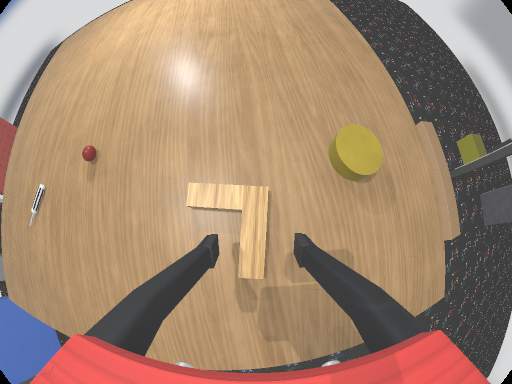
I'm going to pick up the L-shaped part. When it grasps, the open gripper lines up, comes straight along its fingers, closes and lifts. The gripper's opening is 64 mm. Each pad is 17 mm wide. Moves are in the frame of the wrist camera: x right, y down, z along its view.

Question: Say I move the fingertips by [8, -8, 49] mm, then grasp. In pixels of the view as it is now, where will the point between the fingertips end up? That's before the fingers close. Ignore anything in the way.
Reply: [263, 225]

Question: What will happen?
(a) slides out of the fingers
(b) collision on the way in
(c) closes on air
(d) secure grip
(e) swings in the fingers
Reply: d
